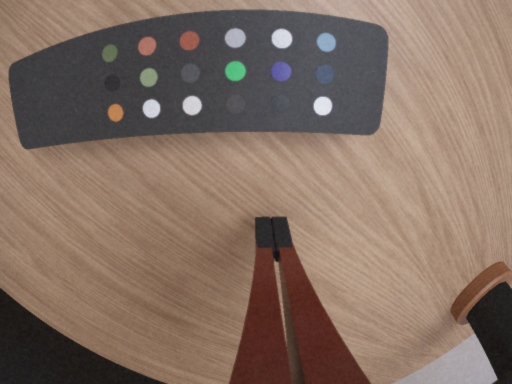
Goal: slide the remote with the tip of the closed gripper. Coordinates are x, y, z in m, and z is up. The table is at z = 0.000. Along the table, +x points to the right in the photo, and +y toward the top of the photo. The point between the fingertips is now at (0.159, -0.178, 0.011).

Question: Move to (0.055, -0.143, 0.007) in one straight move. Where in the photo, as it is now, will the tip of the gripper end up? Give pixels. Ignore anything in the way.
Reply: (70, 159)

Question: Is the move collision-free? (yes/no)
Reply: yes

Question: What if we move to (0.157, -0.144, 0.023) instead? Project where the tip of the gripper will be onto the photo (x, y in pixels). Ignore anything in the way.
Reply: (272, 166)

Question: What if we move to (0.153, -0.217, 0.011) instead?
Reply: (259, 276)
